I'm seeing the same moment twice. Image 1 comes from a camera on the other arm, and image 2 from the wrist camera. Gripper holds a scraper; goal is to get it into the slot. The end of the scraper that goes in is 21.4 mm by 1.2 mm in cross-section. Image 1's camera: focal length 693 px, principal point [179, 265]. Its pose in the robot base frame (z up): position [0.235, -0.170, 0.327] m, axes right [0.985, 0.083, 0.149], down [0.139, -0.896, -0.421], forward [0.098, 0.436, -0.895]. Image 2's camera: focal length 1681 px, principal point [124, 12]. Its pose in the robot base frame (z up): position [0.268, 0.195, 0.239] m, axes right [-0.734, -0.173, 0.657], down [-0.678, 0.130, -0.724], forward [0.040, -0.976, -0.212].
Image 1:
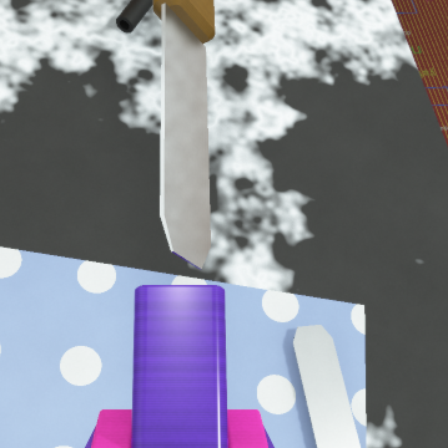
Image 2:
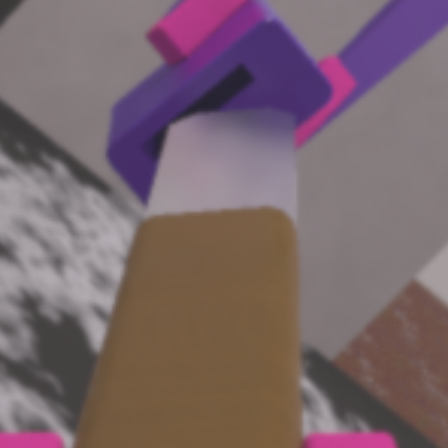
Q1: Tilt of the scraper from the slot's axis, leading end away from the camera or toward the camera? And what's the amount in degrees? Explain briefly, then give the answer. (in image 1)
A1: Leading end at [186, 260]
50 mm back along its center line: [185, 94]
If it were straight, that would be at [186, 82]
The difference has a component of 11.4 px away from the camera
At about 2.03 px/mm, that's 11.4 / 2.03 = 5.6 mm
Its tail end leans asin(5.6 / 50) = 6° that way, so its leading end points toward the camera
Answer: 6° toward

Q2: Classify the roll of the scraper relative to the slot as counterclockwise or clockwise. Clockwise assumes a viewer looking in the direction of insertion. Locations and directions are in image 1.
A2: Clockwise

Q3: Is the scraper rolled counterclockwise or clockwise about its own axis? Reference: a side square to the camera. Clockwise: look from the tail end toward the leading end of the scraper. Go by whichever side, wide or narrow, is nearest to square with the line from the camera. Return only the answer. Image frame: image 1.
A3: Clockwise

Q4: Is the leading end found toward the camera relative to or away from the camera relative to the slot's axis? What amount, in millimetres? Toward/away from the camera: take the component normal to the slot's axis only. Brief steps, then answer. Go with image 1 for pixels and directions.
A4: Leading end at [186, 260], slot at [196, 309]
Gap along the axis ≈ 10.8 mm
Pushed straight in, it lands at [186, 303]
Its miss has a component of 6.1 px toward the camera
Scale that way ≈ 1.02 px/mm
Offset = 6.1 / 1.02 = 6.0 mm
Answer: 6.0 mm toward

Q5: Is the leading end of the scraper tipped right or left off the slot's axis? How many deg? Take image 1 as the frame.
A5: 0°
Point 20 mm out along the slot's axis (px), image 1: [195, 233]
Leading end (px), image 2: [233, 112]
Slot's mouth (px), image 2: [197, 113]
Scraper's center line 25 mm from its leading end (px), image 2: [228, 149]
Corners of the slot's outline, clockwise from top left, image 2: [139, 146], [241, 62], [255, 79], [153, 163]
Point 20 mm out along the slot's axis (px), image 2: [201, 132]
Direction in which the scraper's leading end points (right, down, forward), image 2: [0.10, -0.18, 0.98]
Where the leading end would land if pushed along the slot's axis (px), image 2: [230, 102]

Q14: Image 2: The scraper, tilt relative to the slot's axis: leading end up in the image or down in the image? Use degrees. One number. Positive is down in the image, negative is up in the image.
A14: -4

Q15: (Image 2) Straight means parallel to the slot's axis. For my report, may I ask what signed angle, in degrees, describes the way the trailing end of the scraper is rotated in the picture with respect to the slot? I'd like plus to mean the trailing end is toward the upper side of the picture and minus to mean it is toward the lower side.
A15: -4°

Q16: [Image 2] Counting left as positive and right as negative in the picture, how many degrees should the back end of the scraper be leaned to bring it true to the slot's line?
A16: -5°

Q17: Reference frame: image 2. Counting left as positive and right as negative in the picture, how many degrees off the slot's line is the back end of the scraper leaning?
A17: 5°
